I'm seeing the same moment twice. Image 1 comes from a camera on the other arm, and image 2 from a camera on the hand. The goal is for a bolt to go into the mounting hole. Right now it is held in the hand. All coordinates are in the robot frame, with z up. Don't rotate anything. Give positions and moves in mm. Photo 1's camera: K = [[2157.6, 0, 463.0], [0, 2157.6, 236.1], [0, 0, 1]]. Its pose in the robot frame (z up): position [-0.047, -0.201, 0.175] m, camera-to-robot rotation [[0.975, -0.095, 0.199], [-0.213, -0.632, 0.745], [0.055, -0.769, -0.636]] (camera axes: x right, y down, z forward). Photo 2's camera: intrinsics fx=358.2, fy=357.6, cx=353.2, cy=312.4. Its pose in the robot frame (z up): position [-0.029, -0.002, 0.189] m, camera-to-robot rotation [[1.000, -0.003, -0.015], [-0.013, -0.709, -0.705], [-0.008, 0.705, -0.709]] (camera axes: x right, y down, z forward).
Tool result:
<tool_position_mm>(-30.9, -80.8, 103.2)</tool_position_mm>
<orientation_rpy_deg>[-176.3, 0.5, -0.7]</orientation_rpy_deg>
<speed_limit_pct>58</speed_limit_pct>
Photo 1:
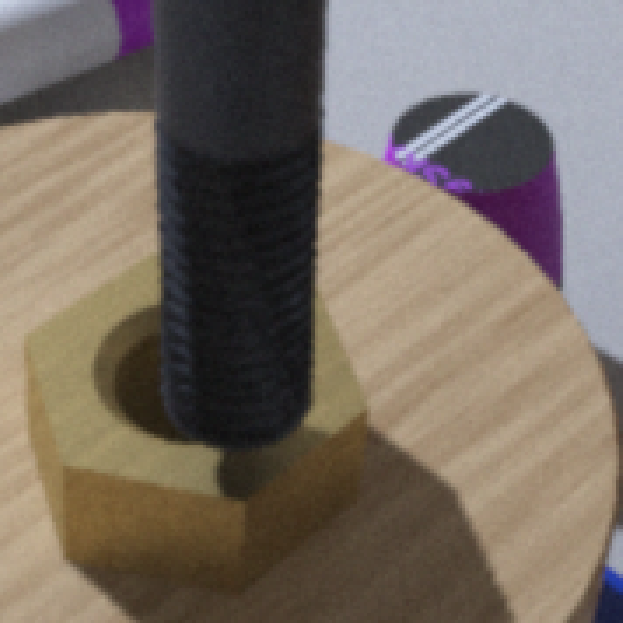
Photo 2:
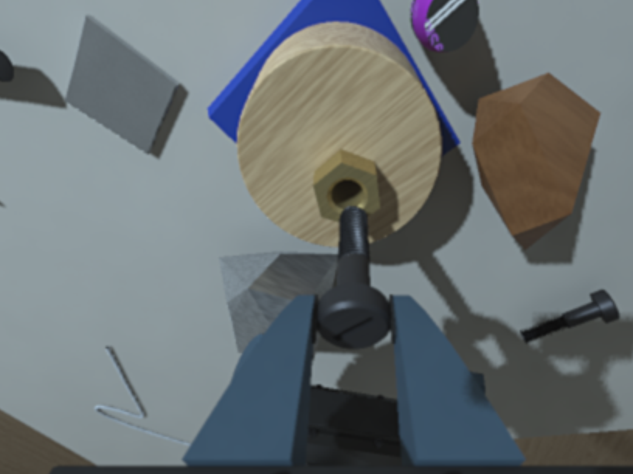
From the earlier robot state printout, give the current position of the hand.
(-30.9, -80.8, 103.2)
